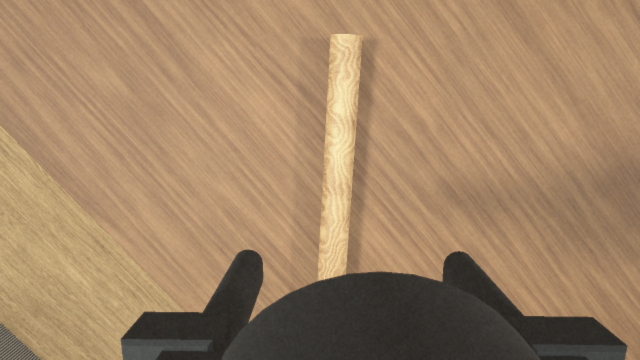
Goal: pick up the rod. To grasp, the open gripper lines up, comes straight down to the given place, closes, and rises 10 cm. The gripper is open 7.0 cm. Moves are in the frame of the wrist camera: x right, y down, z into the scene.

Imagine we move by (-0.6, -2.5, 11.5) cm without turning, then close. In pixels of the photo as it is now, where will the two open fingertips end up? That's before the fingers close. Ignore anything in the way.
(279, 194) and (380, 195)

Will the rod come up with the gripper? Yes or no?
No
